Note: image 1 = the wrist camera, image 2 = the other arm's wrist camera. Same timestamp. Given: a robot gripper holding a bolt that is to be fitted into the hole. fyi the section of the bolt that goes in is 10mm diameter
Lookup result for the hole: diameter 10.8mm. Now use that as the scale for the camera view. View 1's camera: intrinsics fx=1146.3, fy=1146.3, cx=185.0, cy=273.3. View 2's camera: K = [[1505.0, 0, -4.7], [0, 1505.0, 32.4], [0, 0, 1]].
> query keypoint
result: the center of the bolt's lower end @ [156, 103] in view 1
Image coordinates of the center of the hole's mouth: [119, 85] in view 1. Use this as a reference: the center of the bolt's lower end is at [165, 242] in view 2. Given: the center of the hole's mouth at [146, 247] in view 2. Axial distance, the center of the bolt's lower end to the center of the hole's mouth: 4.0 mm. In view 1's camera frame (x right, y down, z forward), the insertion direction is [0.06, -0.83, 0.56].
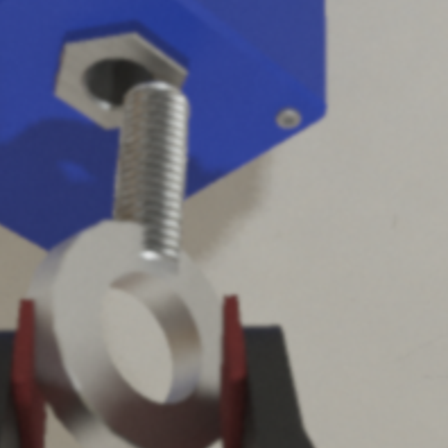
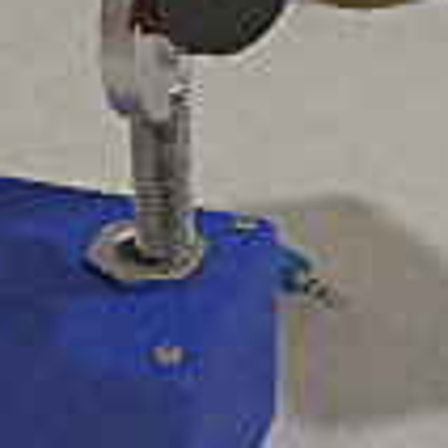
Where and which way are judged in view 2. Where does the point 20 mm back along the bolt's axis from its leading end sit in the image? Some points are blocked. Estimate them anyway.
[160, 136]
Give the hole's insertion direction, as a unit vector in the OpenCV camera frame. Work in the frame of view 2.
[0.06, 0.92, 0.39]
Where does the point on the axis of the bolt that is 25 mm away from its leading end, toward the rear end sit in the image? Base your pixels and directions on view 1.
[146, 240]
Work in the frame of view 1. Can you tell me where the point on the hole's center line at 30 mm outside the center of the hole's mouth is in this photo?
[99, 244]
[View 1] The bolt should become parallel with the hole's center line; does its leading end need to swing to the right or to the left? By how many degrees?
1.1° right
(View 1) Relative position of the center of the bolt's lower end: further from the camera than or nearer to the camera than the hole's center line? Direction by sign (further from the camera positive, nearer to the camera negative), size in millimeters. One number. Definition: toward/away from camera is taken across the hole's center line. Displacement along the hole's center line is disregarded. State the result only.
-1.4
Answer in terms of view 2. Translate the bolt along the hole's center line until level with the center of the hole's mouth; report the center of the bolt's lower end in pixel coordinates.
[165, 262]
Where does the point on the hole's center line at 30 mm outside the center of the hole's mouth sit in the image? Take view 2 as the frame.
[141, 88]
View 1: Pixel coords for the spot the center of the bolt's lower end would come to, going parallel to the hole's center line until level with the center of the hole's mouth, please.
[158, 83]
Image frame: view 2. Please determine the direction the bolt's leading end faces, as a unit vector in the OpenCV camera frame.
[0.08, 0.91, 0.41]
